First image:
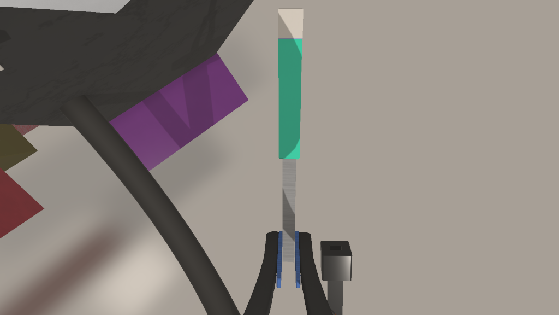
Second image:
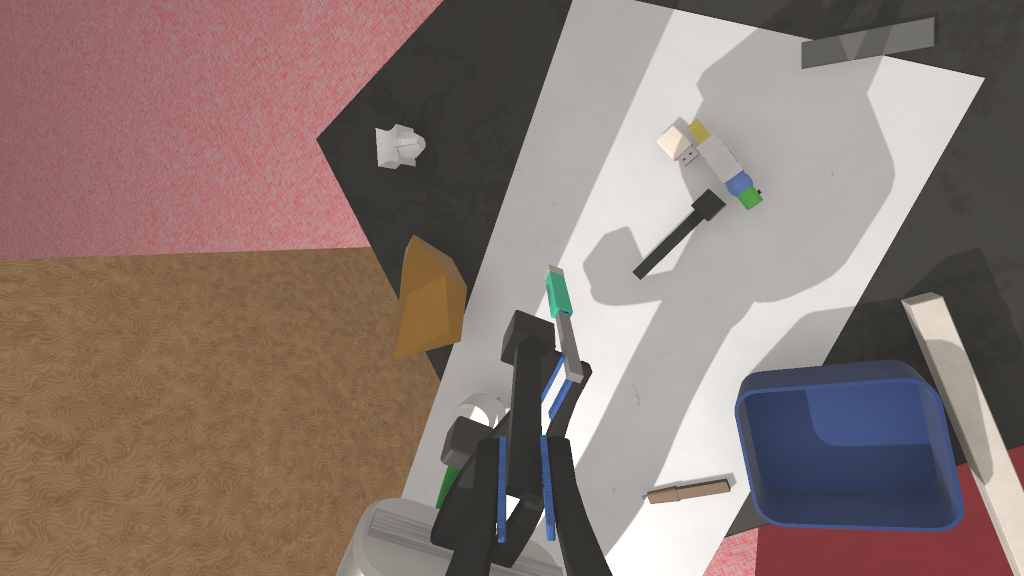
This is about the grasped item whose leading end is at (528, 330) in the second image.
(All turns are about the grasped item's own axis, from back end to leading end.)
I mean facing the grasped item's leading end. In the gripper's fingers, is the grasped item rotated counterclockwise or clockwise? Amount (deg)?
24 degrees counterclockwise

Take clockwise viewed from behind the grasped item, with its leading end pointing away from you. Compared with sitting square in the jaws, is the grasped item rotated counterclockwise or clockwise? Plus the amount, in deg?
24 degrees clockwise

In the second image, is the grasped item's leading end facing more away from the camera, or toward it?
away

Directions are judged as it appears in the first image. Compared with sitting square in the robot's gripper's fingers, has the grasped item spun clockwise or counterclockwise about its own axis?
counterclockwise
